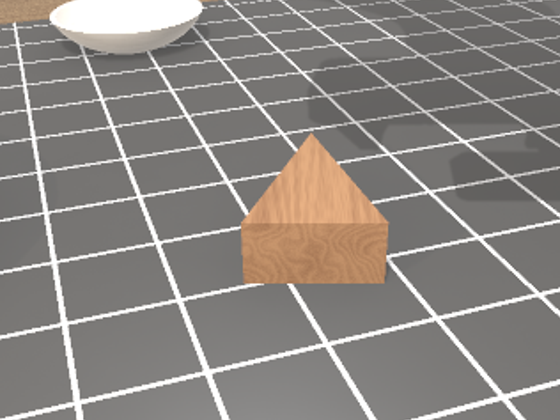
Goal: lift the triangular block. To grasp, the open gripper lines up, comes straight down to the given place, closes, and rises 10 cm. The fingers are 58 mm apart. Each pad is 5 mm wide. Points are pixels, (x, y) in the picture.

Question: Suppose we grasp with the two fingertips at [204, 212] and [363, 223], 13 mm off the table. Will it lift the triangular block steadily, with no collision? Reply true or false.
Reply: false
